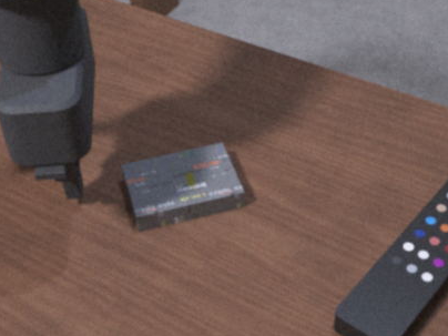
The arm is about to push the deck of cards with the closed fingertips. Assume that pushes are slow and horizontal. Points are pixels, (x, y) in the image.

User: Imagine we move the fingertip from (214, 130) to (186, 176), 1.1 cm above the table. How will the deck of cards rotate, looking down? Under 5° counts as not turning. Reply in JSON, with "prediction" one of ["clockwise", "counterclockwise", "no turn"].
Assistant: {"prediction": "clockwise"}
